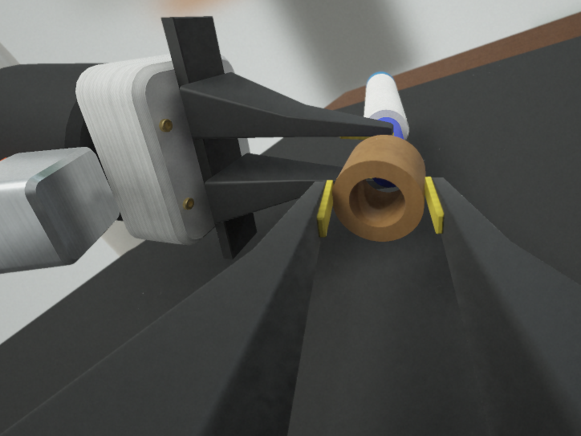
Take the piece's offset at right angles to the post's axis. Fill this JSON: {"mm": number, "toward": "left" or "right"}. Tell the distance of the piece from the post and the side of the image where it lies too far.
{"mm": 2, "toward": "left"}
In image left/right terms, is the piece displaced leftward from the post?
Yes
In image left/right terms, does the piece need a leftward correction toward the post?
No
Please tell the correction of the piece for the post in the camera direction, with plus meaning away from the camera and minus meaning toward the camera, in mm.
+1 mm
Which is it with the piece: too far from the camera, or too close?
Too close to the camera, 1 mm.
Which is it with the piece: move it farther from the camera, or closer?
Move it farther from the camera, 1 mm.
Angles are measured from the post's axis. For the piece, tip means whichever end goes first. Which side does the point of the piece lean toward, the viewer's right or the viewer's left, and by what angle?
The viewer's right, 10°
